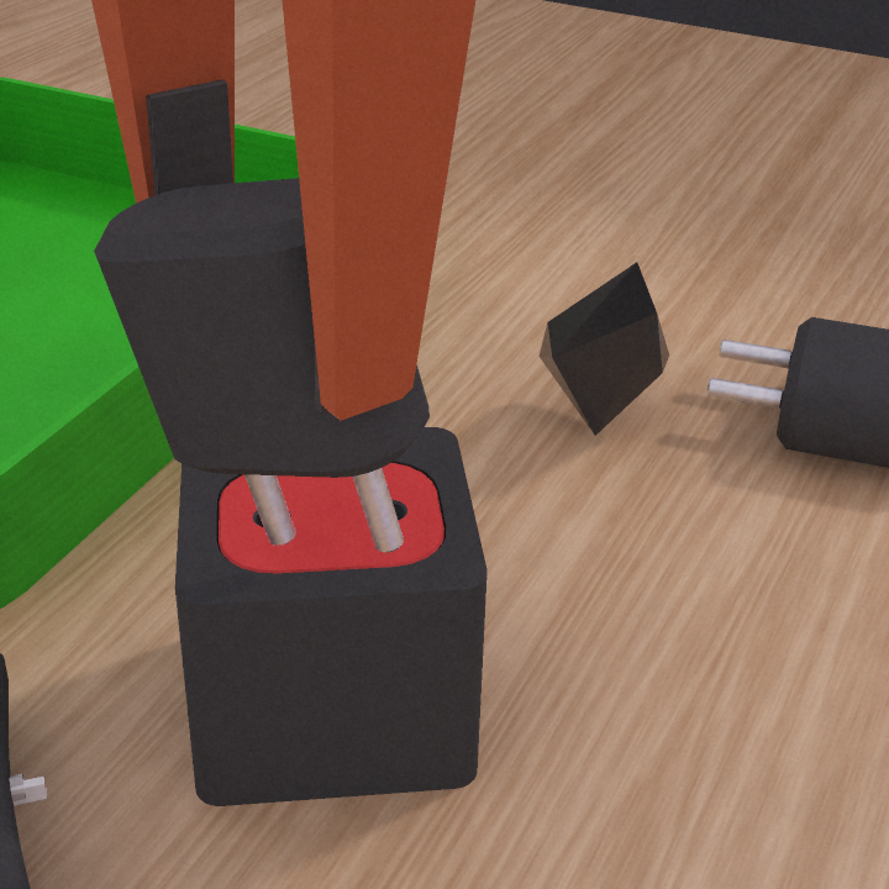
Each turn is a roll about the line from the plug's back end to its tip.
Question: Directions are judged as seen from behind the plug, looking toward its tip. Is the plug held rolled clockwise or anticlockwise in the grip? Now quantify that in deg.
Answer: anticlockwise, 29 degrees

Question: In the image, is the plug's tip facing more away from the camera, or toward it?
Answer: away

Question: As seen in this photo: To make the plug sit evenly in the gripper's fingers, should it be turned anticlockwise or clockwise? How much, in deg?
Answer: clockwise, 29 degrees

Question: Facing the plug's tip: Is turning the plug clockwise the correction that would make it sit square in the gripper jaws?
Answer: no

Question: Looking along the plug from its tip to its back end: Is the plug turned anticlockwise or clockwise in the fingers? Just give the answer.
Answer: clockwise
